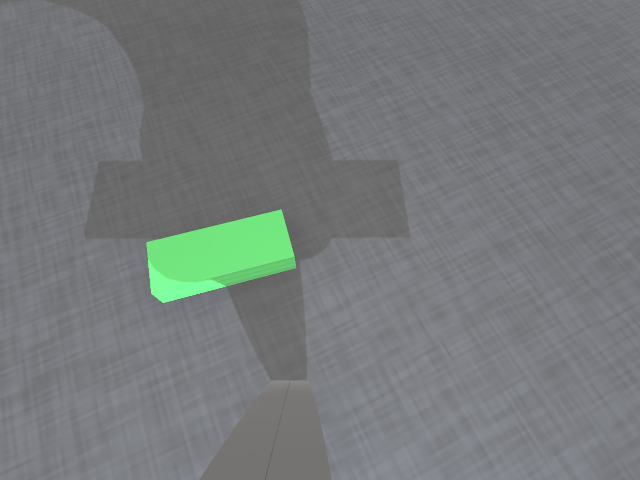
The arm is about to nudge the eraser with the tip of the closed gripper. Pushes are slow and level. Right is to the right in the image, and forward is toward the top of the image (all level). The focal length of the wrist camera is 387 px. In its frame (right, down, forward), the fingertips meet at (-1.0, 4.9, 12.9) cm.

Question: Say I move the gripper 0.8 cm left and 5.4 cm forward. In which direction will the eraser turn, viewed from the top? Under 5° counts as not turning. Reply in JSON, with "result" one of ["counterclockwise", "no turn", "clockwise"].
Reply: {"result": "counterclockwise"}
